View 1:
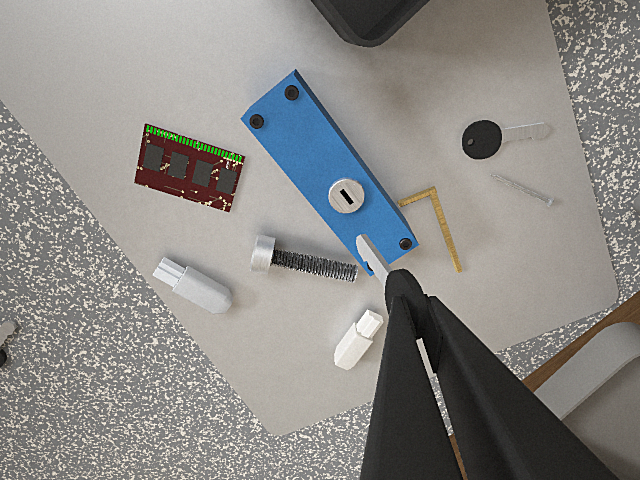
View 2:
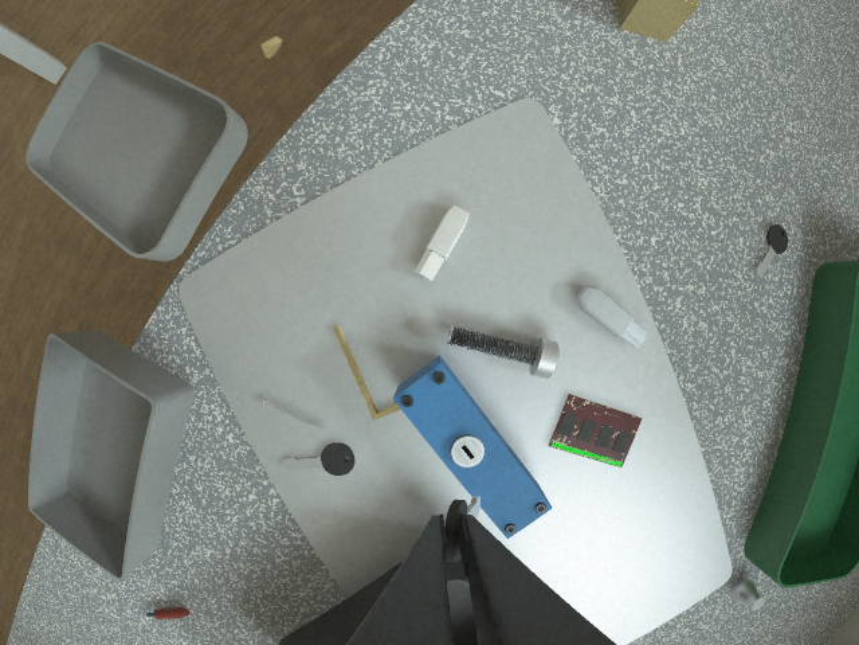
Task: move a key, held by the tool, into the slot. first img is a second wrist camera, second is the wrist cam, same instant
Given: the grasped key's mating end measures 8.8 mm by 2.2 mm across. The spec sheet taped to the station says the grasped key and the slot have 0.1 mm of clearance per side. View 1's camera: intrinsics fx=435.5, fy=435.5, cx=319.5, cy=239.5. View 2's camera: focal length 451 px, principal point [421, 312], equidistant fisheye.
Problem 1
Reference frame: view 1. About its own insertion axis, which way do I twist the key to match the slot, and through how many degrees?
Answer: Counterclockwise, through 37.2 degrees.

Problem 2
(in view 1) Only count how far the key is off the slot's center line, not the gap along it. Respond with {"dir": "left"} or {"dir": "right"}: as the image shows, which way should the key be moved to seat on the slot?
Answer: {"dir": "left"}

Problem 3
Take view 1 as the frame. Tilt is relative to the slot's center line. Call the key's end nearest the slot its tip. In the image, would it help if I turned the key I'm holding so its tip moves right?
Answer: Yes

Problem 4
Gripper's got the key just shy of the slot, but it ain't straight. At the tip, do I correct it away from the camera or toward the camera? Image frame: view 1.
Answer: Away

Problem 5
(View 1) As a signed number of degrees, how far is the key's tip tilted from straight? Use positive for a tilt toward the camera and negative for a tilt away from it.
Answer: +13.3°

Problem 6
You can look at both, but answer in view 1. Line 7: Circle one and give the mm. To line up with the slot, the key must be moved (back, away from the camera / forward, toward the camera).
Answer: Back, away from the camera, 3.3 mm
